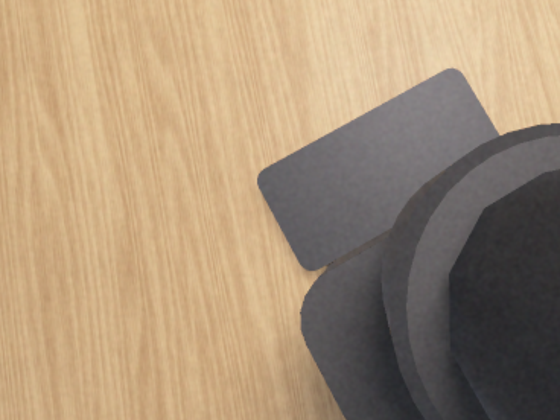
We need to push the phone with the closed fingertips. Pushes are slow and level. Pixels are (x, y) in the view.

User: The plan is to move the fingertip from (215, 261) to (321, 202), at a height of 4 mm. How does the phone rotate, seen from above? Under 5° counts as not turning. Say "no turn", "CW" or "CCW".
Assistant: no turn
